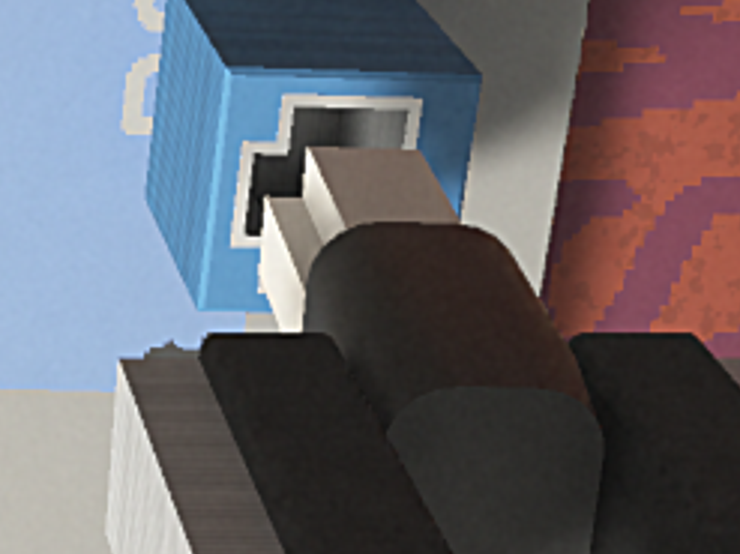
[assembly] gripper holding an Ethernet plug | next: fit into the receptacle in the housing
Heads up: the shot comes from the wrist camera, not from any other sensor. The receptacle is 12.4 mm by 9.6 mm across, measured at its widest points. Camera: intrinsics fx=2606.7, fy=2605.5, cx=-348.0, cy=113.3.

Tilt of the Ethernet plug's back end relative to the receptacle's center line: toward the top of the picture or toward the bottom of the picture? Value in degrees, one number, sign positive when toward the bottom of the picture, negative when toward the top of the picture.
0

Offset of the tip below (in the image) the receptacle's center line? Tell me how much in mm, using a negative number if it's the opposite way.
-1.6

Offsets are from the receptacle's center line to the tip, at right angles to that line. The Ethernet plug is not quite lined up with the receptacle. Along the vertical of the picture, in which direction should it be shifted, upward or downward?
Downward

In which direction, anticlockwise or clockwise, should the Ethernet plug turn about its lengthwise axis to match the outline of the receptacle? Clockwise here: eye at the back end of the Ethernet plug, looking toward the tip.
clockwise

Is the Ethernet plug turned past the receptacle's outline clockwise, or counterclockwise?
counterclockwise

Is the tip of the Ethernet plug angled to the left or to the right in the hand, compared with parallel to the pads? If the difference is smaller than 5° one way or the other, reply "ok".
ok

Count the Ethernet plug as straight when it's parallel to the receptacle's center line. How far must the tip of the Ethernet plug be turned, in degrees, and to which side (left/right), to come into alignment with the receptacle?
4 degrees, left
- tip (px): (353, 235)
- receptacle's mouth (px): (339, 197)
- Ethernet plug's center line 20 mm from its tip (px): (422, 380)
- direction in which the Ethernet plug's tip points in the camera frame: [0.07, -0.34, 0.94]
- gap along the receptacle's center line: 10.1 mm
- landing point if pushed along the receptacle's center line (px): (313, 173)
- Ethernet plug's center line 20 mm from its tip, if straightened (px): (447, 382)
